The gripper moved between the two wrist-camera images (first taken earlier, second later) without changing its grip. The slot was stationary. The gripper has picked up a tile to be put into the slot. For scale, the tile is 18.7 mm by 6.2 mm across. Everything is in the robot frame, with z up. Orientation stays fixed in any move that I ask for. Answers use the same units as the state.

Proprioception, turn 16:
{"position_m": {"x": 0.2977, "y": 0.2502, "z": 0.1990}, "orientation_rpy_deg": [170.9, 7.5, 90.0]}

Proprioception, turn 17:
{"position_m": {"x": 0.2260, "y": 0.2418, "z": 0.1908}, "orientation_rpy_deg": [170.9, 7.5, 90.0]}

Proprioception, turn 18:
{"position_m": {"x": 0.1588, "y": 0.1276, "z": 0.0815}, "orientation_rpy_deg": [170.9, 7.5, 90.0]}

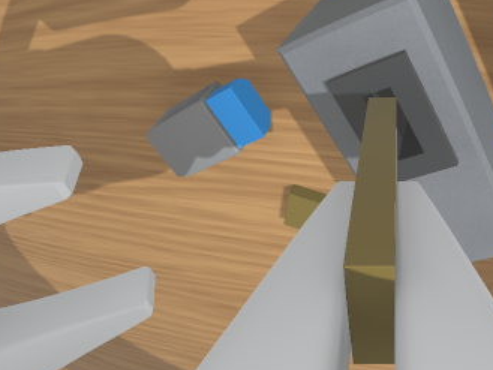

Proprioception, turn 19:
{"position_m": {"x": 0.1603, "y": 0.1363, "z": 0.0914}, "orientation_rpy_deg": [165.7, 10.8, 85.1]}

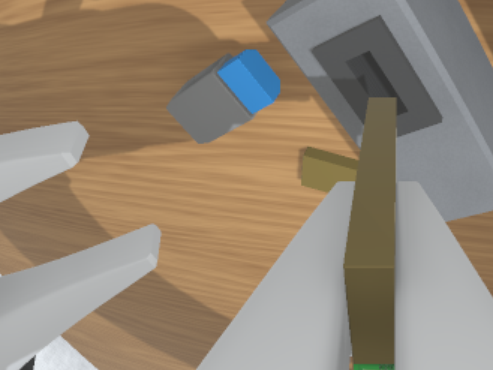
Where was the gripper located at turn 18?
{"x": 0.1588, "y": 0.1276, "z": 0.0815}
